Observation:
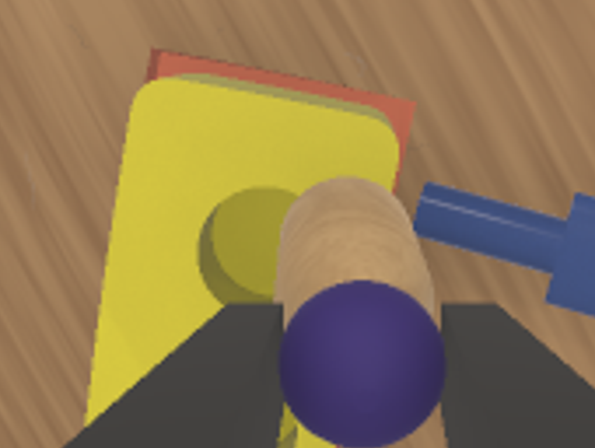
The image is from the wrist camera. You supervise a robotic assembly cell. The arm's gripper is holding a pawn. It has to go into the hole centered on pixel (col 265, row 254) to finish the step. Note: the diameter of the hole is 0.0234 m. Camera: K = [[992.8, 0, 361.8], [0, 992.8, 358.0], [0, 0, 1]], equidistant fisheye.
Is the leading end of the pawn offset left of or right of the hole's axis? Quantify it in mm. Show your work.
Leading end at (346, 240), hole at (265, 254)
Gap along the axis ≈ 4.2 mm
Pushed straight in, it lands at (346, 236)
Its miss has a component of 82.1 px right
Scale that way ≈ 5.89 px/mm
Offset = 82.1 / 5.89 = 13.9 mm
So: right, 13.9 mm

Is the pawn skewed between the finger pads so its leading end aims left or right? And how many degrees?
left, 3 degrees

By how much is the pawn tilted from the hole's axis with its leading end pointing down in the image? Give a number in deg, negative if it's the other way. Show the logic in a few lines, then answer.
Leading end at (346, 240)
50 mm back along its center line: (361, 358)
If it were straight, that would be at (339, 324)
The difference has a component of 34.7 px down in the image
At about 8.18 px/mm, that's 34.7 / 8.18 = 4.2 mm
Its tail end leans asin(4.2 / 50) = 5° that way, so its leading end points up in the image
So: -5

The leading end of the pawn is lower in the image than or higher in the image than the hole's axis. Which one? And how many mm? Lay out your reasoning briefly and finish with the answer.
Leading end at (346, 240), hole at (265, 254)
Gap along the axis ≈ 4.2 mm
Pushed straight in, it lands at (346, 236)
Its miss has a component of 18.4 px up in the image
Scale that way ≈ 5.77 px/mm
Offset = 18.4 / 5.77 = 3.2 mm
So: higher, 3.2 mm

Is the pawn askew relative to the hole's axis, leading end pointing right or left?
left

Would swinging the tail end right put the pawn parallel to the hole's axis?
no
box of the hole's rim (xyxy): [197, 186, 333, 320]
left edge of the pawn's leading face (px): (283, 241)
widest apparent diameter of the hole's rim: 137 px
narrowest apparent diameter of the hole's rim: 133 px
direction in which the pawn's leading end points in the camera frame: [-0.05, -0.39, 0.92]
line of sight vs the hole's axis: 13 degrees
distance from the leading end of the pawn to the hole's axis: 14.3 mm
